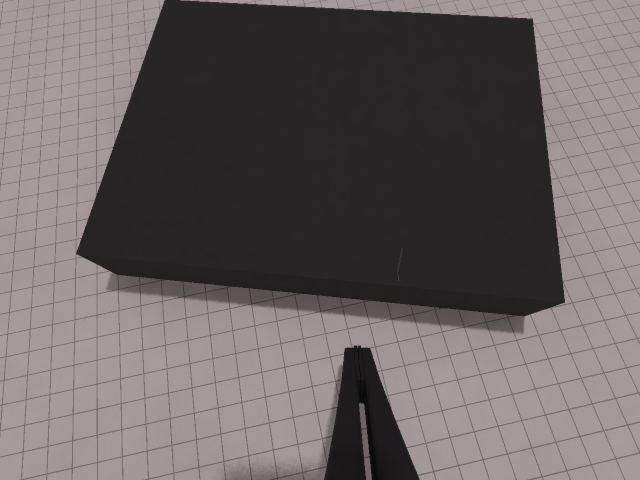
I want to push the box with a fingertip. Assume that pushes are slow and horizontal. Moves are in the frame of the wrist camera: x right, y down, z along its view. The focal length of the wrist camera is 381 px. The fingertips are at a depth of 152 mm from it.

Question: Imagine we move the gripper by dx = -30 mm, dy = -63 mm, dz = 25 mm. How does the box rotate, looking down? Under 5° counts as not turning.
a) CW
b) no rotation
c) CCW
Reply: a

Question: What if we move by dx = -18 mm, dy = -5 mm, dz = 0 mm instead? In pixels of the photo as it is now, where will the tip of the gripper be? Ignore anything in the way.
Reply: [311, 344]

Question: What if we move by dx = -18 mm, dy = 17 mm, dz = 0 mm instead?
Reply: [312, 400]
